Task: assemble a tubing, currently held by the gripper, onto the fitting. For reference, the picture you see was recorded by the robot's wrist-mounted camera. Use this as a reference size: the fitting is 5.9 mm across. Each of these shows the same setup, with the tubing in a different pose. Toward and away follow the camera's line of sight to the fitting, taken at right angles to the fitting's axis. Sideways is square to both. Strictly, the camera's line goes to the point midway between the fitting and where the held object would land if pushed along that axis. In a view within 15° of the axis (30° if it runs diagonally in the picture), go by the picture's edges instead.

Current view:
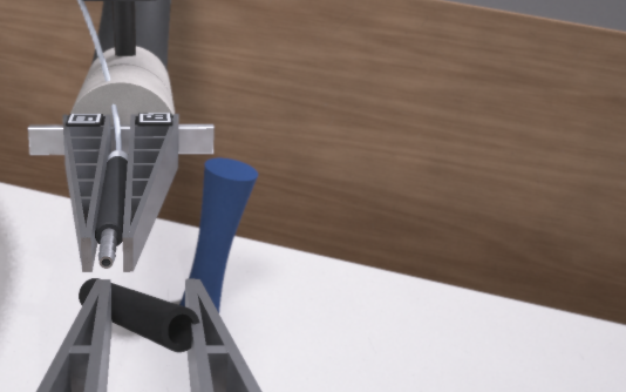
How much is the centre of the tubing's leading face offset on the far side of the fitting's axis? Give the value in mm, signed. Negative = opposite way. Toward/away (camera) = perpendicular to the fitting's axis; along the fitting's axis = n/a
-4.7

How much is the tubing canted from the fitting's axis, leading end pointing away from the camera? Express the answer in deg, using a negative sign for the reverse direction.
27
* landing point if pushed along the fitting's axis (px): (100, 248)
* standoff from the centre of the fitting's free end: 26.3 mm

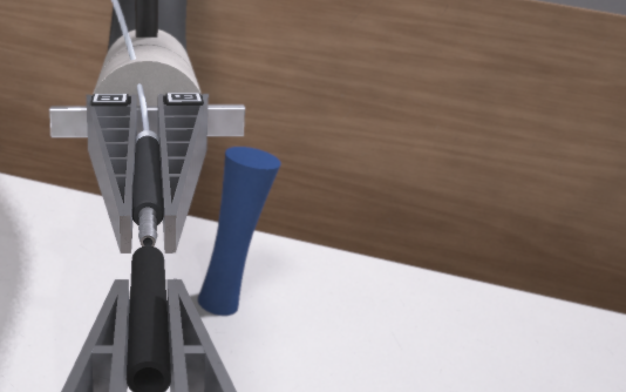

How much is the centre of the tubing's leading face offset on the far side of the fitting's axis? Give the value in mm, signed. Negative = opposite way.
0.0

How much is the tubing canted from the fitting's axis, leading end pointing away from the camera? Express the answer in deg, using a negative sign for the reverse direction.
0
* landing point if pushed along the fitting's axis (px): (147, 242)
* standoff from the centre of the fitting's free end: 10.4 mm

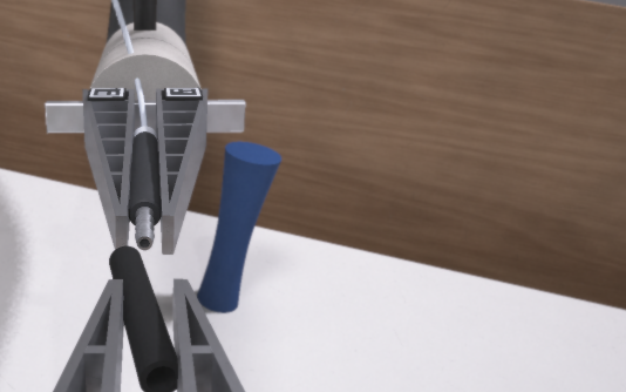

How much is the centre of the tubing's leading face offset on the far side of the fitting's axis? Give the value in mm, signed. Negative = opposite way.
2.8

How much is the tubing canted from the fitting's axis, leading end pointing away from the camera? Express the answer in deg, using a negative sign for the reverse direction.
1
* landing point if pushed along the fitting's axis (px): (125, 251)
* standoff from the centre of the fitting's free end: 4.9 mm

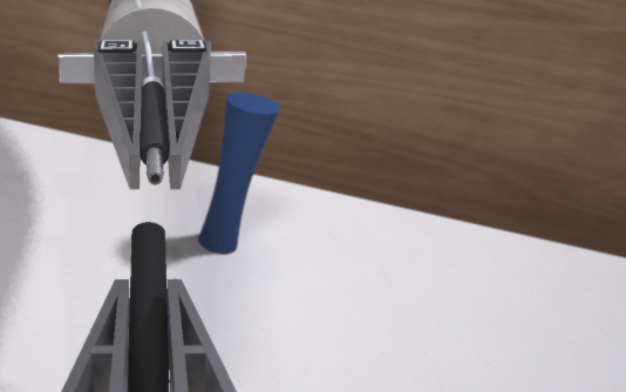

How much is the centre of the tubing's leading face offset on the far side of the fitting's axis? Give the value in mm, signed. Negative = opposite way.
-0.9

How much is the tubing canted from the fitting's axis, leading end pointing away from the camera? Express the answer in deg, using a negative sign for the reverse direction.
-18
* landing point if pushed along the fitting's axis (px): (148, 176)
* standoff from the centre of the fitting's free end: 33.9 mm

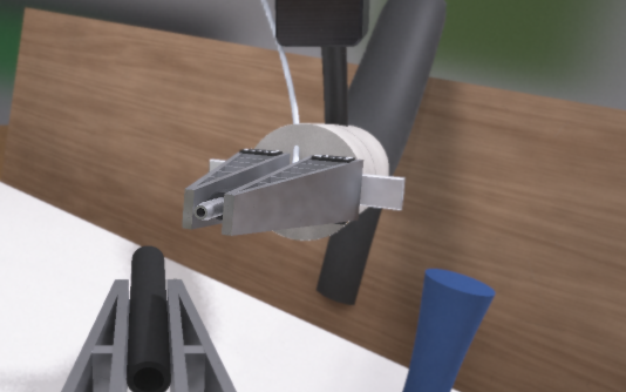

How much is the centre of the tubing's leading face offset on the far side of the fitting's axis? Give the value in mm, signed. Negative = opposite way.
9.1

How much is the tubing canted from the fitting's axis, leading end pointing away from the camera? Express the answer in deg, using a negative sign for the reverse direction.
19
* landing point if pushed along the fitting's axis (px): (184, 244)
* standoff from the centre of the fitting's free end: 25.2 mm

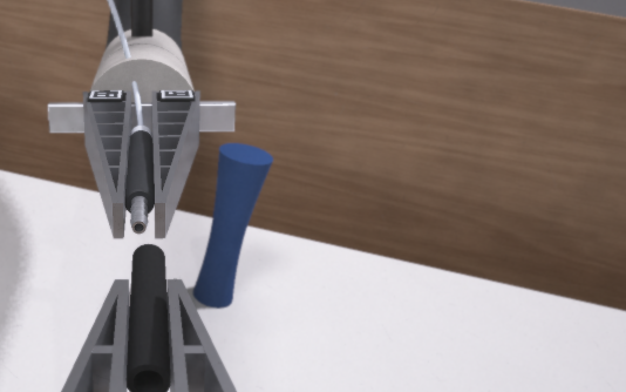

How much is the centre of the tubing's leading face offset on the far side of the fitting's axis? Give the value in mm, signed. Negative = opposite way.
-2.2

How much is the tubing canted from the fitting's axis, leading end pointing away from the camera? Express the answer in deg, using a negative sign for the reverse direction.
-1
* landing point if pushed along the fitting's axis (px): (148, 221)
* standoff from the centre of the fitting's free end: 23.1 mm

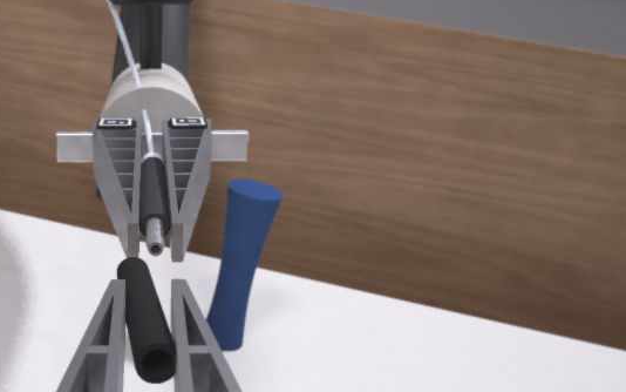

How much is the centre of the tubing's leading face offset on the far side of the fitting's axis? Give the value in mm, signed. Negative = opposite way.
1.6

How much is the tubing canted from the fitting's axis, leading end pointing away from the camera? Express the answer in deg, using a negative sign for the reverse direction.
4
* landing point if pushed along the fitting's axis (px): (133, 254)
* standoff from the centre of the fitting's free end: 12.1 mm

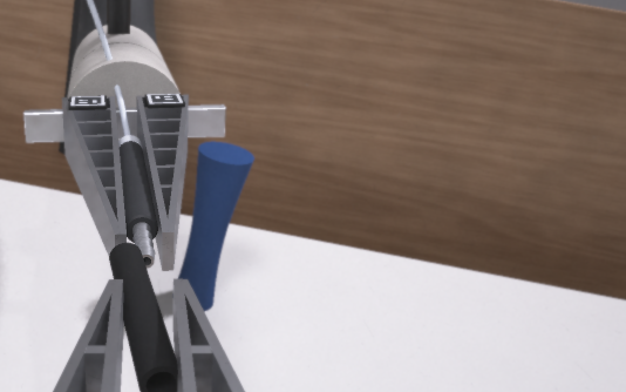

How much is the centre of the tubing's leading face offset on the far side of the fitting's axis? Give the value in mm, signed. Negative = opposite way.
-3.0

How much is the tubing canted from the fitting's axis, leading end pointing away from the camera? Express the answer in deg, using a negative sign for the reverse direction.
-2
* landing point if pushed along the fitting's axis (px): (125, 254)
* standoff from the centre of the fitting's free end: 0.8 mm
